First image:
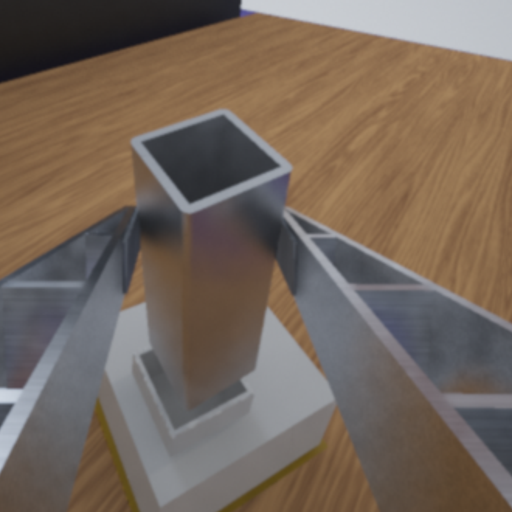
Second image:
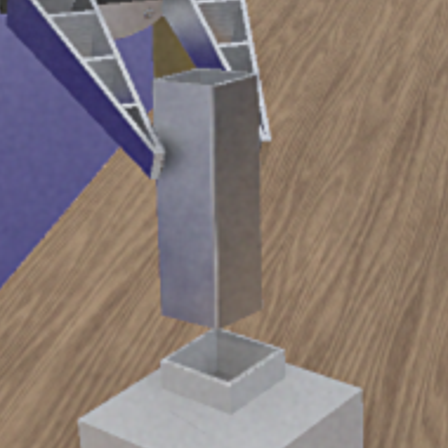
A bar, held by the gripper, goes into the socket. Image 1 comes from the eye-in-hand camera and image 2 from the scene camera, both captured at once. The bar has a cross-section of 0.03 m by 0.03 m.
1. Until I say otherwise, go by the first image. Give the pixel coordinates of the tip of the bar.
(201, 352)

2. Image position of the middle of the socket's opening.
(191, 372)

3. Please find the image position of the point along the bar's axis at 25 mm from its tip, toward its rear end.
(202, 313)

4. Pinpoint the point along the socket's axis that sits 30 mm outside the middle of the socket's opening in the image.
(198, 323)

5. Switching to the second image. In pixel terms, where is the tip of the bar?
(211, 311)

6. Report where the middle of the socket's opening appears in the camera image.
(222, 354)

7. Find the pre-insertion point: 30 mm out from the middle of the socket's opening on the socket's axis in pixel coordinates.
(218, 287)

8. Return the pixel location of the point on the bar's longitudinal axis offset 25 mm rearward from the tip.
(210, 251)

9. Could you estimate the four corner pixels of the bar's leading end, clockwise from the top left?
(158, 314), (205, 294), (264, 308), (218, 329)

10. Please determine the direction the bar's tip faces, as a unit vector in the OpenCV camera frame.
[0.06, 0.96, 0.28]

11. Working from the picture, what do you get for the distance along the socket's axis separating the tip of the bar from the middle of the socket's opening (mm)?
18.3

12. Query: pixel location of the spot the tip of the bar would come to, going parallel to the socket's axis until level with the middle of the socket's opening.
(214, 351)

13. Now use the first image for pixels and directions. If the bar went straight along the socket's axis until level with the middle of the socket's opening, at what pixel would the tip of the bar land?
(196, 381)

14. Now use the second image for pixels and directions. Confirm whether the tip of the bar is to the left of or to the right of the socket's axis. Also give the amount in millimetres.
3.1 mm left

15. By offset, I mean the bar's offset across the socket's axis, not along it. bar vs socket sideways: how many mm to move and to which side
3.1 mm, right

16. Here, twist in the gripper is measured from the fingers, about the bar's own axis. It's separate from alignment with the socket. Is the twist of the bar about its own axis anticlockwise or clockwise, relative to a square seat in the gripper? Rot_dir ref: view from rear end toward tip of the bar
Anticlockwise

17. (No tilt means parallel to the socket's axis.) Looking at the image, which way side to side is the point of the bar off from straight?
Left

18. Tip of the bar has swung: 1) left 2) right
1

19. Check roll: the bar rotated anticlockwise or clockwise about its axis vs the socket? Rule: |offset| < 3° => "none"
none

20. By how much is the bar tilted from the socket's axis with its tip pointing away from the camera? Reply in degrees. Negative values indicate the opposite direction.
-7.7

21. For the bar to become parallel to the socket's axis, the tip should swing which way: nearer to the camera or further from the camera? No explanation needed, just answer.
Further

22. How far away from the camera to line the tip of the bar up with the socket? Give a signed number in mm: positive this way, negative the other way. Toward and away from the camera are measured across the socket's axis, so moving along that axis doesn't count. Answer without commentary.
-2.6

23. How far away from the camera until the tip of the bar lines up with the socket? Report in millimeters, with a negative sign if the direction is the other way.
-2.6
